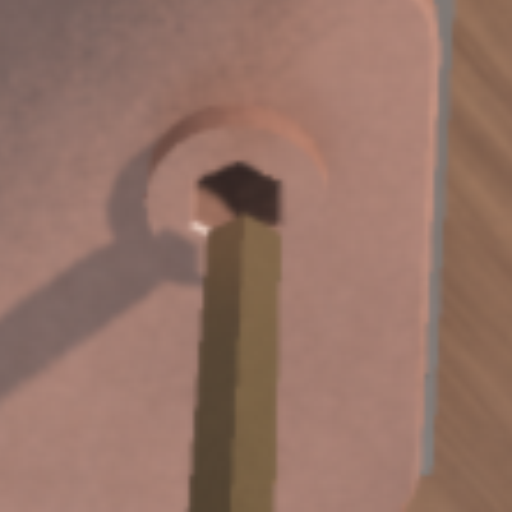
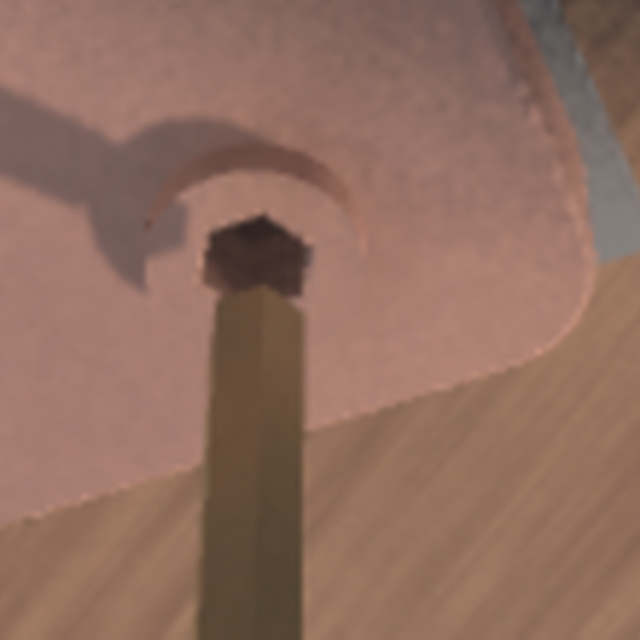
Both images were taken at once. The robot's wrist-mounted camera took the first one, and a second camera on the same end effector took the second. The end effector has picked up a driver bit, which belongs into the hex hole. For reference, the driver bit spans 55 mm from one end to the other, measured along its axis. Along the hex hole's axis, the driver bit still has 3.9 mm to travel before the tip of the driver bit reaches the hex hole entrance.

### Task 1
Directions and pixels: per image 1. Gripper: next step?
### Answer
It's lined up and straight, so push it straight in.
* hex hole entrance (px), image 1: (237, 204)
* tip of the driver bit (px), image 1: (244, 247)
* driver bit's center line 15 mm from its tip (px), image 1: (235, 431)
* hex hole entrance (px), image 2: (255, 266)
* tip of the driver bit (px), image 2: (256, 325)
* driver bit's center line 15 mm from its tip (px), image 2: (249, 541)
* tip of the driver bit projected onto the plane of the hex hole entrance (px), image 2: (258, 272)
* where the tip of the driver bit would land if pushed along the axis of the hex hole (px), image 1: (243, 204)
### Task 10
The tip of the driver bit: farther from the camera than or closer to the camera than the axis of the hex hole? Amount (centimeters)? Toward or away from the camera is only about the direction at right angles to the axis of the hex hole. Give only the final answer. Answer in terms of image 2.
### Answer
farther, 0.03 cm
